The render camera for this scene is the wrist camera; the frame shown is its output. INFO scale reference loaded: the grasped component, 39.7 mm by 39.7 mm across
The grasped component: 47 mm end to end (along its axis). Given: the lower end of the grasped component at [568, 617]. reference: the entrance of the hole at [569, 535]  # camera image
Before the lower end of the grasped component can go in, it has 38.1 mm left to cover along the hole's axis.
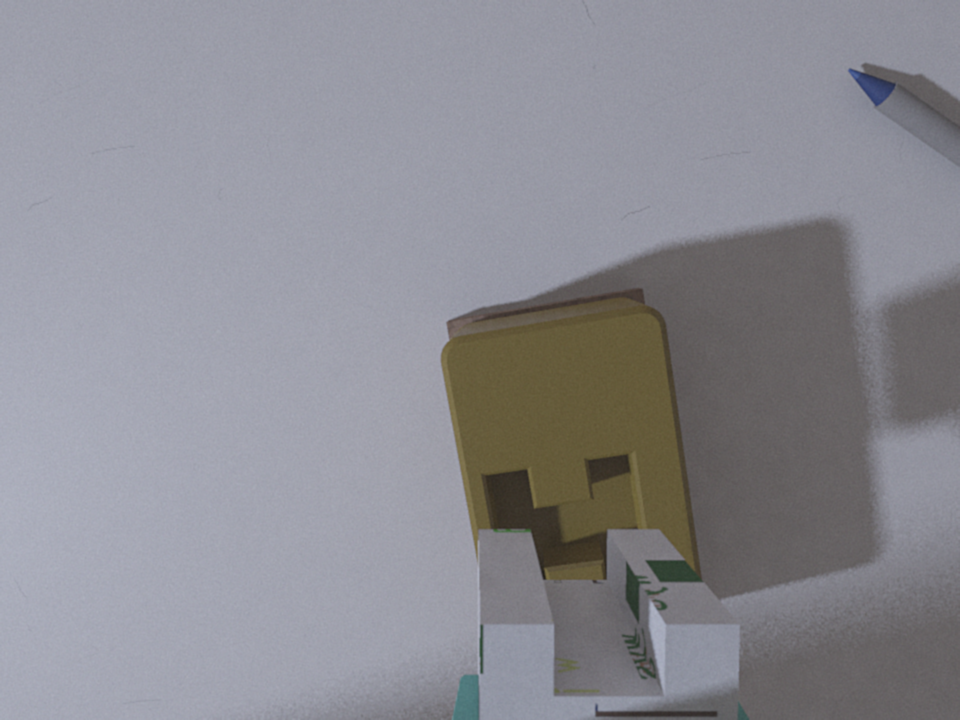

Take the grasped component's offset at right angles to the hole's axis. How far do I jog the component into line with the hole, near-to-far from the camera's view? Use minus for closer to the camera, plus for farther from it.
-3.1 mm
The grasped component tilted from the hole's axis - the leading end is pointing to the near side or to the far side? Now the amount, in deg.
Far side, 3.9°
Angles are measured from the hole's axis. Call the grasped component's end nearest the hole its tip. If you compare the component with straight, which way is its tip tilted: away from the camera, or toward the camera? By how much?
Away from the camera, 3.9 degrees
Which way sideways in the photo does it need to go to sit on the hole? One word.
right
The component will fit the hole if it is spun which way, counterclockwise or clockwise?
counterclockwise
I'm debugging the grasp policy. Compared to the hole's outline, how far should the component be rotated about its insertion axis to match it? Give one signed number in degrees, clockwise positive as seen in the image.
-9.8°
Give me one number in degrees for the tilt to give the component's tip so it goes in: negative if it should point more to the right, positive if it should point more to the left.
-4.5°
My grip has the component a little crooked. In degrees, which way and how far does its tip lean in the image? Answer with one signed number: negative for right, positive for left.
4.5°
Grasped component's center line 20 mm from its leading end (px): [581, 661]
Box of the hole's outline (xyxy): [487, 458, 650, 609]
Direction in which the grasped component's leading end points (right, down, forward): [0.00, -0.06, 1.00]
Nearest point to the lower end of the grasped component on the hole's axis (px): [580, 602]
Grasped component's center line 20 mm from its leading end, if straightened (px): [574, 669]
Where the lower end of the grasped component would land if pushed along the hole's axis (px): [559, 547]
